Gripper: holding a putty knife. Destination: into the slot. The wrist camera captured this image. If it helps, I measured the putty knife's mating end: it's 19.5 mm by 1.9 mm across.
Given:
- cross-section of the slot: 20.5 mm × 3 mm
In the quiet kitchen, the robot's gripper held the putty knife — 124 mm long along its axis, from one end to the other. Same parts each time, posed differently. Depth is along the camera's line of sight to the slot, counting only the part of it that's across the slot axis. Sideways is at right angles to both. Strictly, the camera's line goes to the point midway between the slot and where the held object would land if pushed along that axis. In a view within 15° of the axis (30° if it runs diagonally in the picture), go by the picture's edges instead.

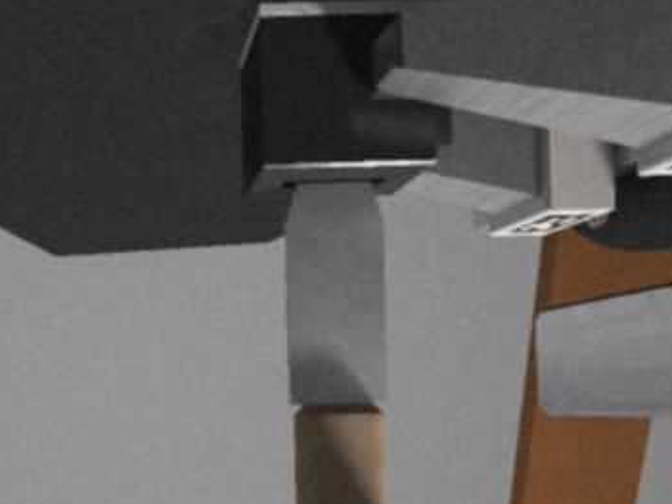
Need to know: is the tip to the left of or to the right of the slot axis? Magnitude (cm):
0.0 cm
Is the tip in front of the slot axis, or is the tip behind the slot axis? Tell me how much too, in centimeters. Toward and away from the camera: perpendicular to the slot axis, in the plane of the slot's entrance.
0.0 cm
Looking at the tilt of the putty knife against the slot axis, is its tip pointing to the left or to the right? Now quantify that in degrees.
0.0°
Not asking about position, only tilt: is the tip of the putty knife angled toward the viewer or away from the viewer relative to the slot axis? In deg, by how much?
0.0°

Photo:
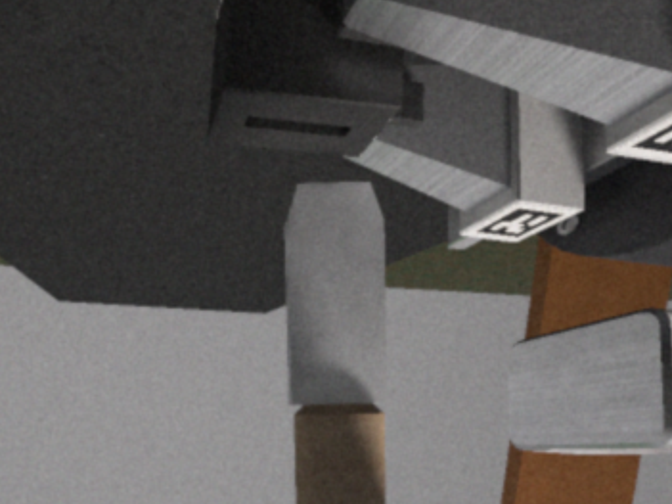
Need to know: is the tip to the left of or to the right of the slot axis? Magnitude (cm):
right, 0.7 cm
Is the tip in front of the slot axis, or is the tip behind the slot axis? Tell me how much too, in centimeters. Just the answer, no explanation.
behind, 0.7 cm
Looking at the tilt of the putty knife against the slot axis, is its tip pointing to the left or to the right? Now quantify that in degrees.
left, 4.0°
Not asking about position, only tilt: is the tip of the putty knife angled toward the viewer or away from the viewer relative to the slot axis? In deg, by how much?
toward, 8.9°

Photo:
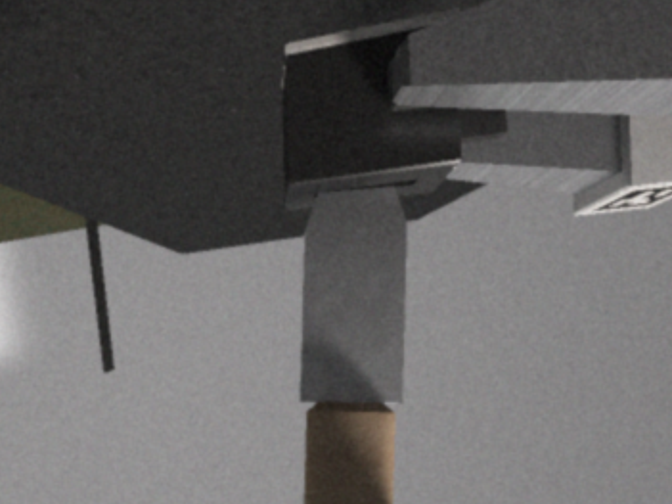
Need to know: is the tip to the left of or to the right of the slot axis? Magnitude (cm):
left, 0.2 cm
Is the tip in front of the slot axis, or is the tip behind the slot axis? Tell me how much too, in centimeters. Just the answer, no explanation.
in front, 0.7 cm
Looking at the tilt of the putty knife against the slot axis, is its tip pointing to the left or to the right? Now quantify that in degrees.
right, 2.4°
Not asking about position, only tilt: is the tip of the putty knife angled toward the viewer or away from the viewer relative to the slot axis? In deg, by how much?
away, 3.7°

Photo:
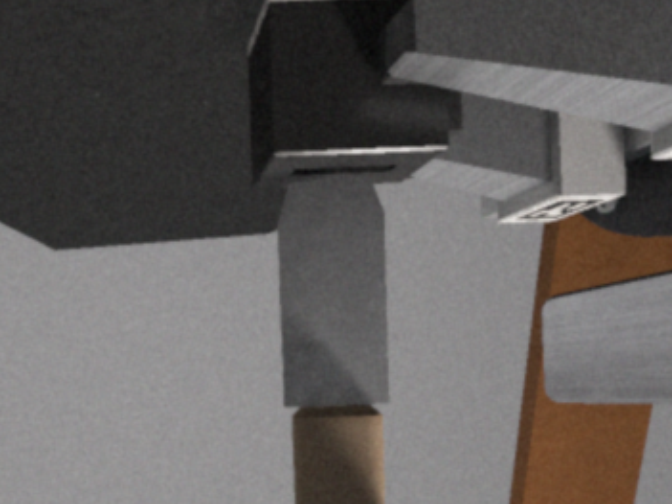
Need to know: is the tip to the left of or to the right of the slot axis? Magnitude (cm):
left, 0.3 cm
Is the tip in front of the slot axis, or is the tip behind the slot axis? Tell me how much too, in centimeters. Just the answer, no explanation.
in front, 0.4 cm
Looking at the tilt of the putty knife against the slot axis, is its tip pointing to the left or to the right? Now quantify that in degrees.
left, 0.3°
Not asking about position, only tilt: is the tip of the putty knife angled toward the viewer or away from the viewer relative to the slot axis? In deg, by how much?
toward, 1.2°

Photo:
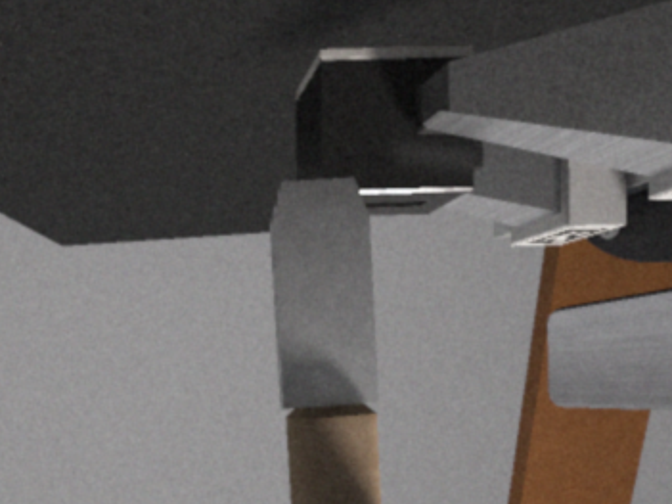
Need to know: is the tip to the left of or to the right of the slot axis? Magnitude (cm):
left, 1.2 cm
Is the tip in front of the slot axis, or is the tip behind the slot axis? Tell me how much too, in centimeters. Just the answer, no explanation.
in front, 2.3 cm
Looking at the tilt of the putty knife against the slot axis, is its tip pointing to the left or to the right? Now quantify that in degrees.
left, 2.3°
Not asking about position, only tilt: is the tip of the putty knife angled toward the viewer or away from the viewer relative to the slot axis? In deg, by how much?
toward, 1.1°

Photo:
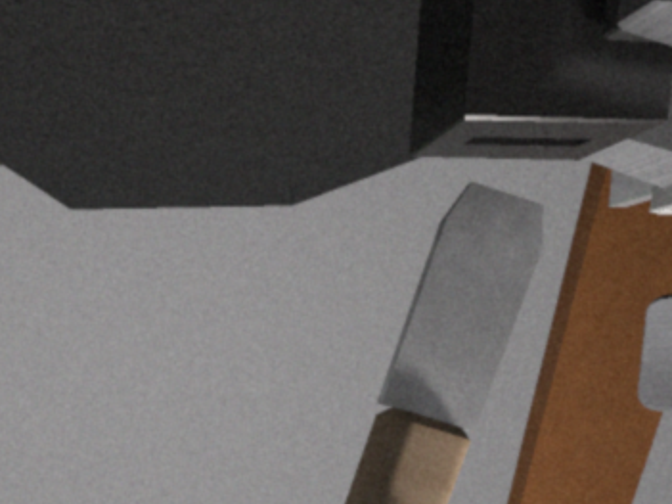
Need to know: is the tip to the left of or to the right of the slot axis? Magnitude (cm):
left, 0.2 cm
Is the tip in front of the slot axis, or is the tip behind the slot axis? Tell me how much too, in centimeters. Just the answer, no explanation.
behind, 0.7 cm
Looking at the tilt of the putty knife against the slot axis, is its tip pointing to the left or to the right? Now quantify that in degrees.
right, 12.1°
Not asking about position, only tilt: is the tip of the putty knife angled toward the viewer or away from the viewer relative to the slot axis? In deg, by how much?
away, 10.3°

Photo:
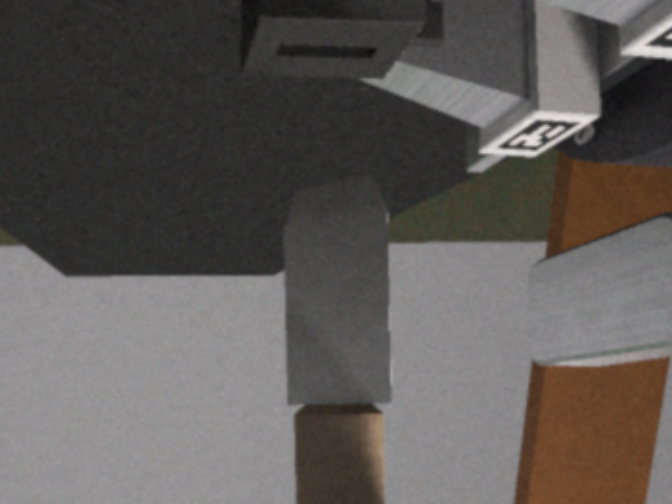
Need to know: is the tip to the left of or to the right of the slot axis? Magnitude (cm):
right, 0.2 cm
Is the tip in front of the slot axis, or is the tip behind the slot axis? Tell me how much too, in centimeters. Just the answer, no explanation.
in front, 0.2 cm
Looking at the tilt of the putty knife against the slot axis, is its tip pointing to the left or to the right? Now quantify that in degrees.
left, 1.7°
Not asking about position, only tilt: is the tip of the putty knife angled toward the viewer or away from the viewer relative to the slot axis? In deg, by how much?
toward, 5.1°

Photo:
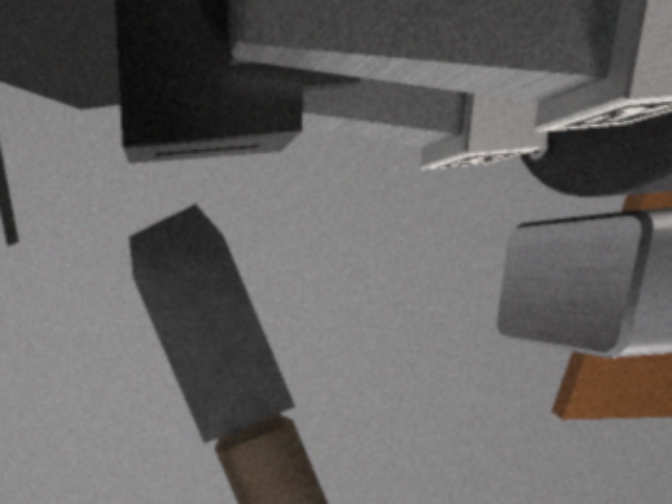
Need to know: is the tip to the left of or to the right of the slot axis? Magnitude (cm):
left, 0.9 cm
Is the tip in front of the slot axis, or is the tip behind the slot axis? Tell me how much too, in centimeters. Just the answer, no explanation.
in front, 0.4 cm
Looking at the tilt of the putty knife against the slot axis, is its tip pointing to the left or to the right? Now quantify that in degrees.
left, 22.0°
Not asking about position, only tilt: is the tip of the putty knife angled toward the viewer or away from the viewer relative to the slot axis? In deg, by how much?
away, 11.1°
